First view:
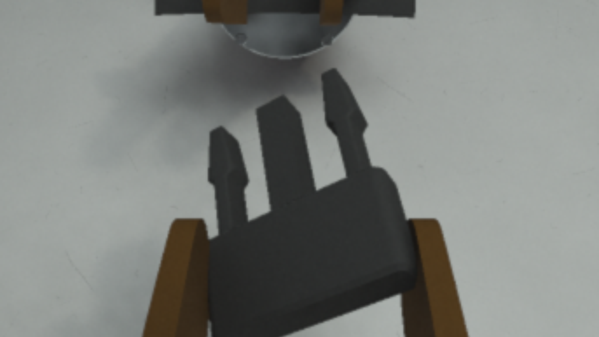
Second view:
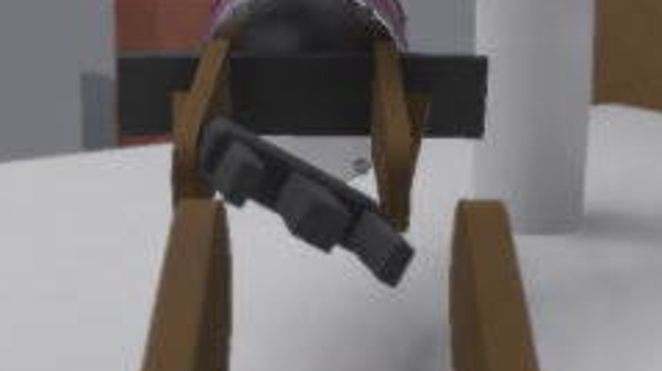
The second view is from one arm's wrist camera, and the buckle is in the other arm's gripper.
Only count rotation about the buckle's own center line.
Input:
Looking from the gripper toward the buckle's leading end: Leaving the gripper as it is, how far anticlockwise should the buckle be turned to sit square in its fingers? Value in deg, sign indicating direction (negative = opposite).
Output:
-28.6
